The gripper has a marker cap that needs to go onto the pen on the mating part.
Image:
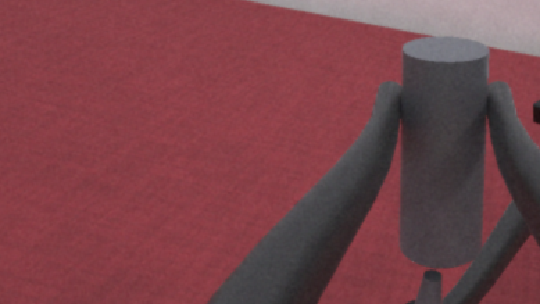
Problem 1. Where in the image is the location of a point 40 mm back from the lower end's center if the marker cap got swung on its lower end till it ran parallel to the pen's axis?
[467, 76]

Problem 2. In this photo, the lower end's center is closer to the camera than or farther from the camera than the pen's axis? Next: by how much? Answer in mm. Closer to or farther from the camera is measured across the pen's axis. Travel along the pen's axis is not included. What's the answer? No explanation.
Farther, 3 mm

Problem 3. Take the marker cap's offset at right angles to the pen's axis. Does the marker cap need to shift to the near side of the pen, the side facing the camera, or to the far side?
near

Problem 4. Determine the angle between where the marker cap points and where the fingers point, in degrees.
92°

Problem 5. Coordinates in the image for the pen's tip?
[432, 275]

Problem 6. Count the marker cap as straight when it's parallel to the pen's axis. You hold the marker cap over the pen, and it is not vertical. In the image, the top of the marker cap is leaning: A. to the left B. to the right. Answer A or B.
A

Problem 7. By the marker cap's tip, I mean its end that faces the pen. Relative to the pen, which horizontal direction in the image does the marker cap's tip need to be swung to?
Left

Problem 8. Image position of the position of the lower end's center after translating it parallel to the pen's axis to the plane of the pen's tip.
[436, 266]

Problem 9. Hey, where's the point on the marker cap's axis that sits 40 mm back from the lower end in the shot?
[445, 73]

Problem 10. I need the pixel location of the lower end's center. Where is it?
[440, 244]
